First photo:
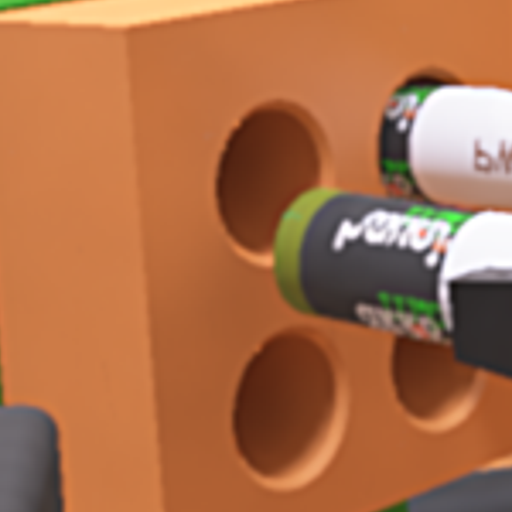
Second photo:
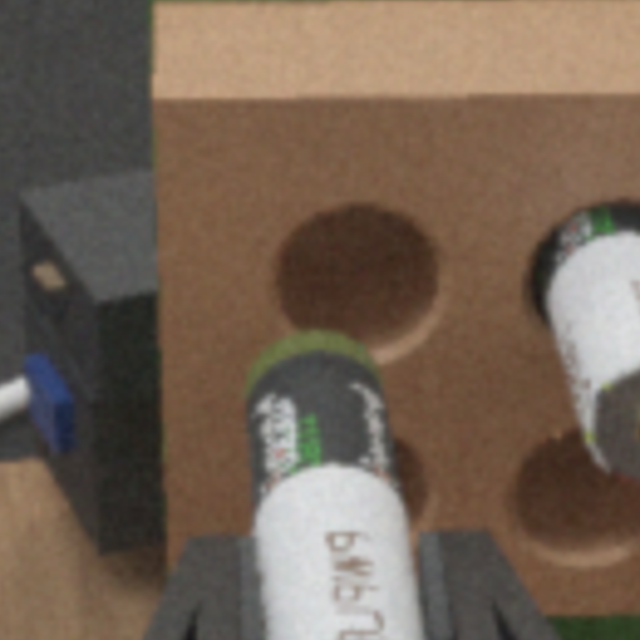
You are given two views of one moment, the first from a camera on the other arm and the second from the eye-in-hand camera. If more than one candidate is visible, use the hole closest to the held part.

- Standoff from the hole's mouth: 10.7 mm
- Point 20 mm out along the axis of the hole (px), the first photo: [404, 195]
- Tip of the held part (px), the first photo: [315, 251]
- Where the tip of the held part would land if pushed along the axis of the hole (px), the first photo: [248, 242]
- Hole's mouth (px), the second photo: [358, 286]
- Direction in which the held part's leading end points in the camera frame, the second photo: [-0.04, -0.63, 0.78]
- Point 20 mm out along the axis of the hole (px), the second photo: [371, 381]
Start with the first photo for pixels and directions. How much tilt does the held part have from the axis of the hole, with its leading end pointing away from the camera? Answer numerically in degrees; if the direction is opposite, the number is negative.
-2
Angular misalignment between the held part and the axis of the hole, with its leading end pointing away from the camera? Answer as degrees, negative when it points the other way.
-2
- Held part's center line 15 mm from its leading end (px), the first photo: [416, 269]
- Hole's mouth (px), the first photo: [276, 182]
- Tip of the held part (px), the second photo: [313, 388]
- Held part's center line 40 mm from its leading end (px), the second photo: [342, 632]
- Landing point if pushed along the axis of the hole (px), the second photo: [308, 338]
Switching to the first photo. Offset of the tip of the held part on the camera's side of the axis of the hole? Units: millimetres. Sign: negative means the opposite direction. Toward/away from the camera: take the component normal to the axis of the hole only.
+3.4
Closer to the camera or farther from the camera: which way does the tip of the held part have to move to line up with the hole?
Farther
